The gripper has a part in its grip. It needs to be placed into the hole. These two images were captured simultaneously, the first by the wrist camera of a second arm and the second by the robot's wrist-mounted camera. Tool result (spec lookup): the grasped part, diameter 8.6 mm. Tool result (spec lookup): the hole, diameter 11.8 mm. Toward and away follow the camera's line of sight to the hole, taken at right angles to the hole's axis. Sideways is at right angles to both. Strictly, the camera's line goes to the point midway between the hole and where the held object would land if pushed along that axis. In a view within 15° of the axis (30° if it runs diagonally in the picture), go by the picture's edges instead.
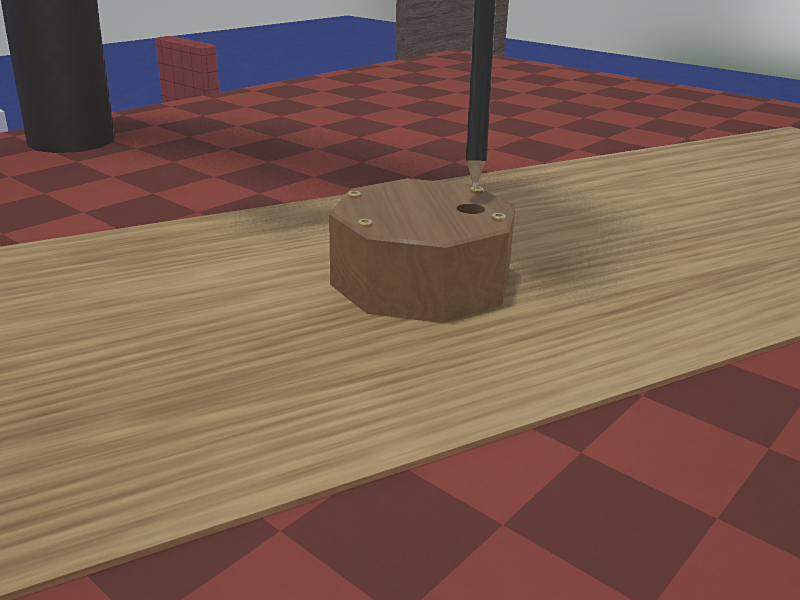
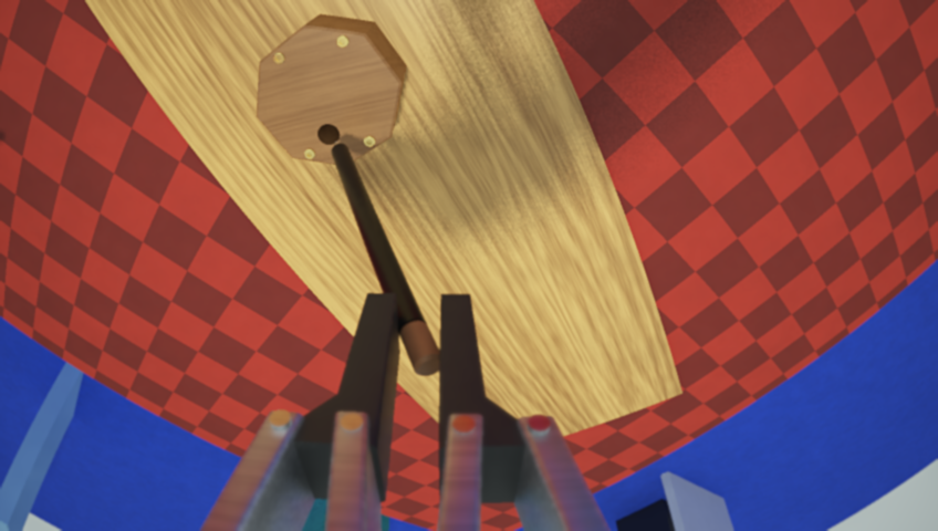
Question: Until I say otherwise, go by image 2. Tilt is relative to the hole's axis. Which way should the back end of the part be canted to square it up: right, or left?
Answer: It should be canted left.
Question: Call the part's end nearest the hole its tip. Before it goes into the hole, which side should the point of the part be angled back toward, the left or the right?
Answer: It should be angled back toward the right.
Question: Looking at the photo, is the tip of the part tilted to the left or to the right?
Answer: To the left.
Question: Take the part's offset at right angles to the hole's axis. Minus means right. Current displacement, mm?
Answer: -5 mm
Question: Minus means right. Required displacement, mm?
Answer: 5 mm
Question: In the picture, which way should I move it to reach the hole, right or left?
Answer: left
